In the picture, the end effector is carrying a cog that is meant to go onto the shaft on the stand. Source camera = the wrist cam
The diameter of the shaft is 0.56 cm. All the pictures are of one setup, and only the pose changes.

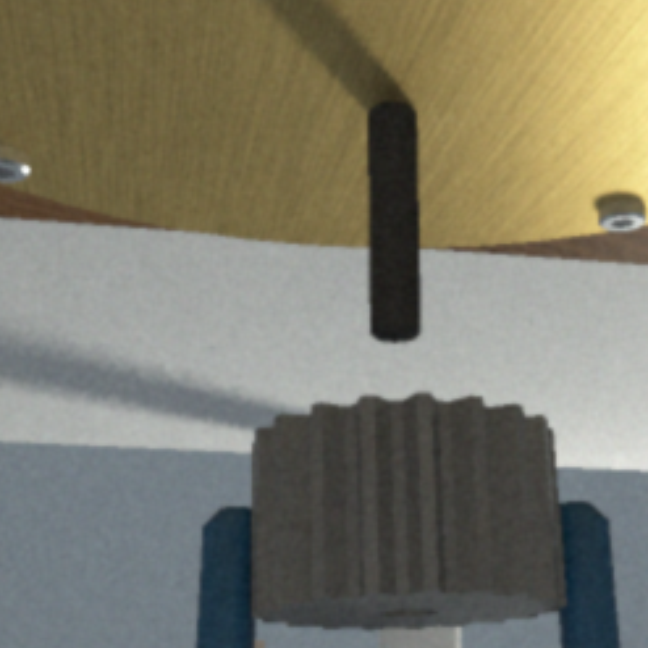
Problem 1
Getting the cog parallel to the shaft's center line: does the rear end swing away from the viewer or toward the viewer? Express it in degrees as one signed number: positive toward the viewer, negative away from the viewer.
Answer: -6
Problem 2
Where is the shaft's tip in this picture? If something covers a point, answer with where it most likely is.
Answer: (395, 337)

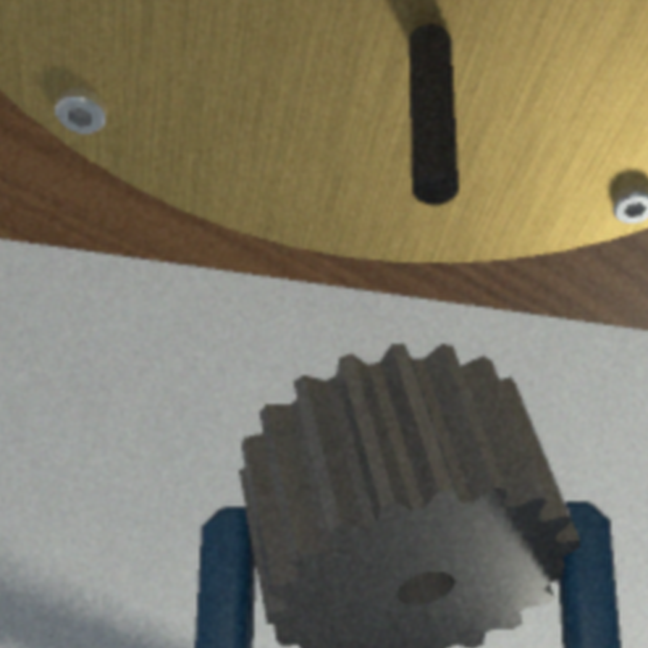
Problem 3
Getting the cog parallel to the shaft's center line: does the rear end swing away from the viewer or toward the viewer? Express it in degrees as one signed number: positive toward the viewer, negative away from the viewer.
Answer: -9
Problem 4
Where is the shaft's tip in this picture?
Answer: (435, 192)

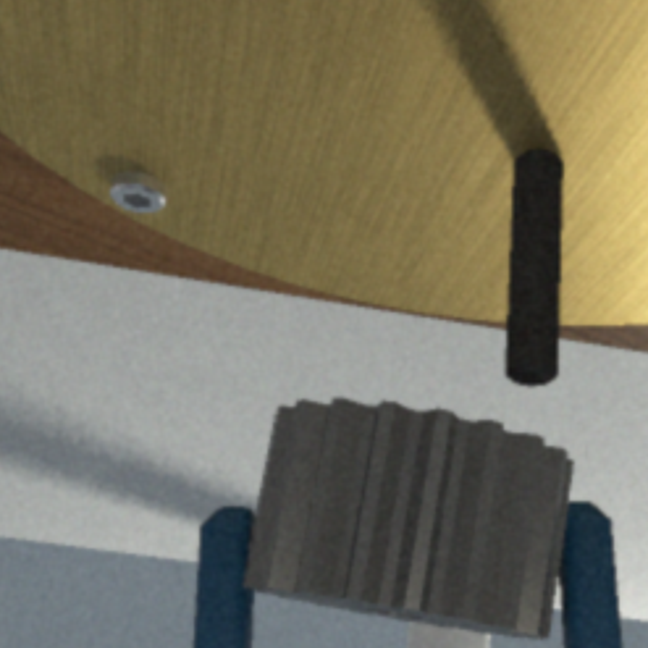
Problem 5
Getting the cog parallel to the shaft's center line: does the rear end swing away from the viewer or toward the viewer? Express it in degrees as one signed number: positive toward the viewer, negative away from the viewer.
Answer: 5
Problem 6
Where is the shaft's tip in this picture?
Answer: (531, 378)

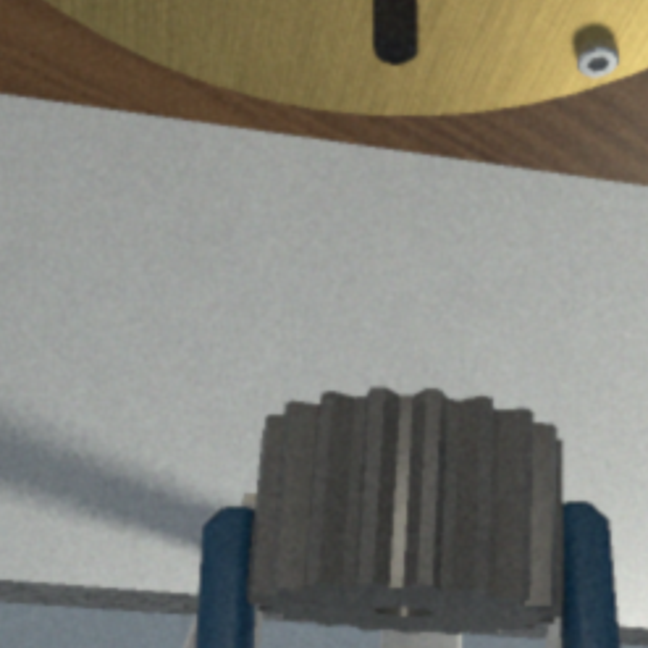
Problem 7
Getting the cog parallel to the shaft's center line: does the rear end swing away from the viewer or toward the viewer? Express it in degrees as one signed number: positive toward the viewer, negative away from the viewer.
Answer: 4
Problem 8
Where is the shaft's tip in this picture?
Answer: (396, 52)

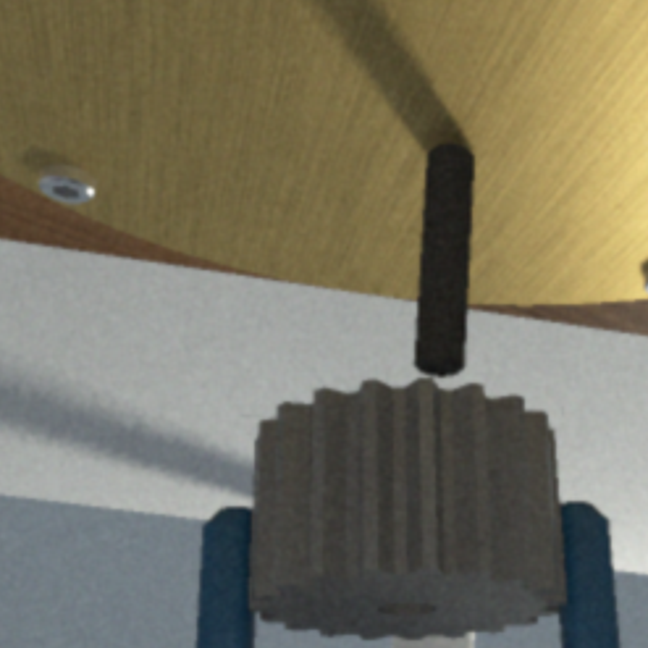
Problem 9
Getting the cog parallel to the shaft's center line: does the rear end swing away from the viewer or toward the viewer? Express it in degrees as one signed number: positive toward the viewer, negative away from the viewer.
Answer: -7
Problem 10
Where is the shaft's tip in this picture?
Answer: (439, 370)

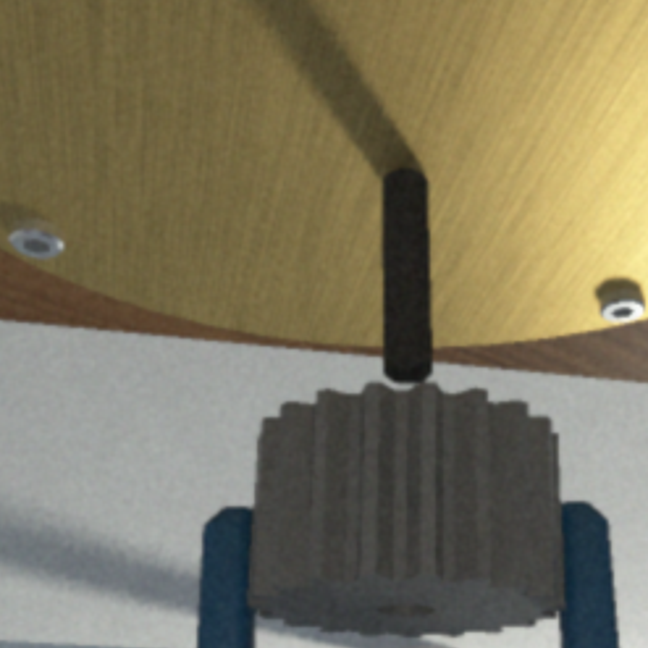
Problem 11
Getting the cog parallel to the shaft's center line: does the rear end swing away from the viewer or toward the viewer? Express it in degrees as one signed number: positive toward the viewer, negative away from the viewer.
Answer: 1
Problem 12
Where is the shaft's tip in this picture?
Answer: (408, 376)

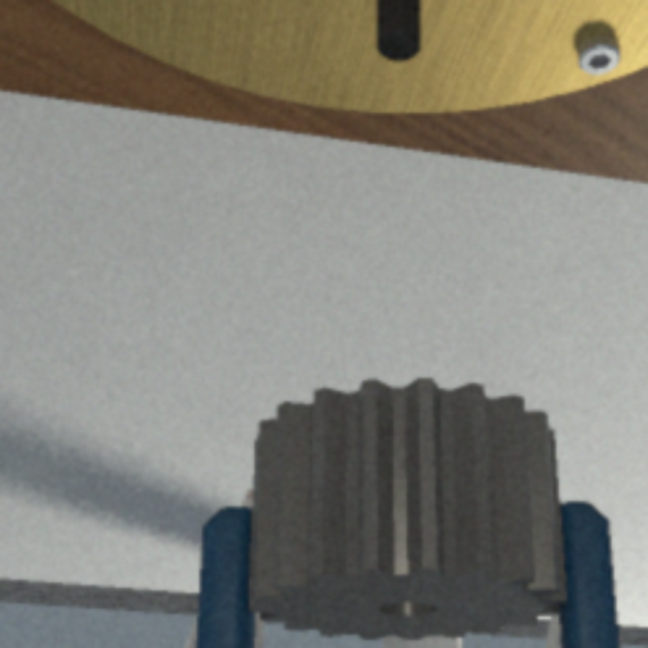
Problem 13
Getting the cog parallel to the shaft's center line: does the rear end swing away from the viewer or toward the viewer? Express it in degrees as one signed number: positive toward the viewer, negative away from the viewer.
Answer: 0
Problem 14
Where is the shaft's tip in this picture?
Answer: (399, 49)

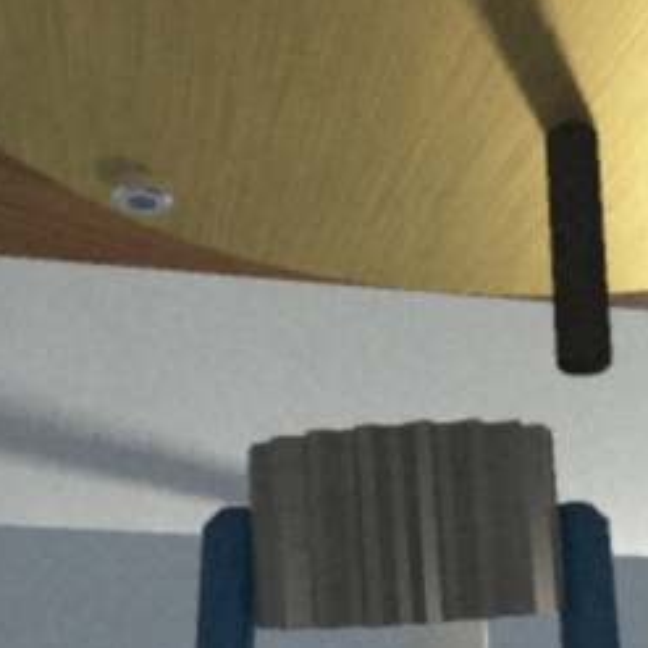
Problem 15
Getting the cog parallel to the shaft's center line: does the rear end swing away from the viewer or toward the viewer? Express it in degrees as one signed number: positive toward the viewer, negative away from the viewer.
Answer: 8
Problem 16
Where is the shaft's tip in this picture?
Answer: (584, 369)
